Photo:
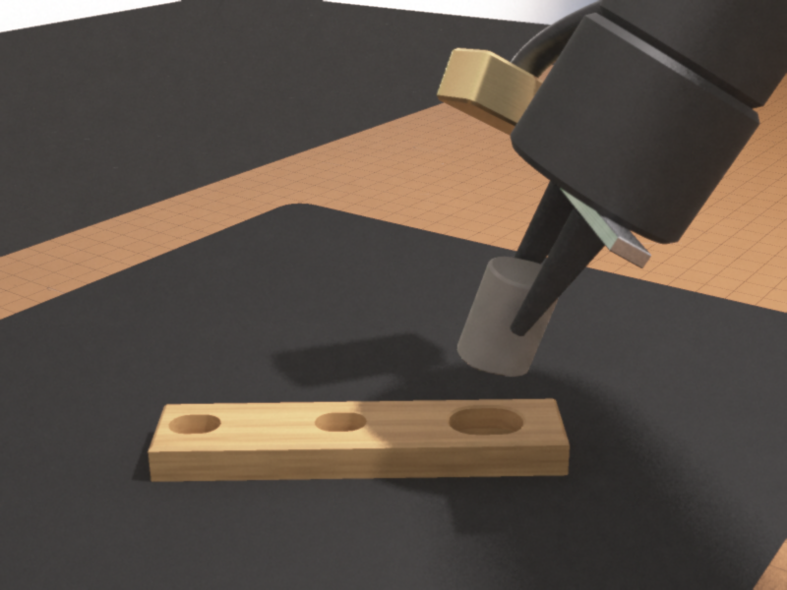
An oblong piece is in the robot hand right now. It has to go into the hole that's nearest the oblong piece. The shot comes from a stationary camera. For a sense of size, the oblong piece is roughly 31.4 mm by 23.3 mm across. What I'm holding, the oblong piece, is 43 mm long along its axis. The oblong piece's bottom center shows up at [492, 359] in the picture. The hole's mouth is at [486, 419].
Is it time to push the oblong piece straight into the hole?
No. Tilt the oblong piece's rear end 17° left and 5° away from the camera, pivoting on its bottom. Twist it 5° clockwise, as seen from its rear end. Shift the oblong piece 1.9 mm left and 6.2 mm away from the camera. Then slide it straight in.
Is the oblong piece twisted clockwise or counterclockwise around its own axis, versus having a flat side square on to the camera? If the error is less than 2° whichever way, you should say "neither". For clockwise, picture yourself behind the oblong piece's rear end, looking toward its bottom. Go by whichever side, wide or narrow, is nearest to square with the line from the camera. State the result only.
Counterclockwise
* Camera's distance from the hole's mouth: 49.3 cm
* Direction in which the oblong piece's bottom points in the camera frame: [-0.28, 0.83, 0.48]
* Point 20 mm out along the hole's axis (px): [487, 378]
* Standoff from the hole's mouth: 31.9 mm
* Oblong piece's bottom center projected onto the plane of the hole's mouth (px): [490, 426]
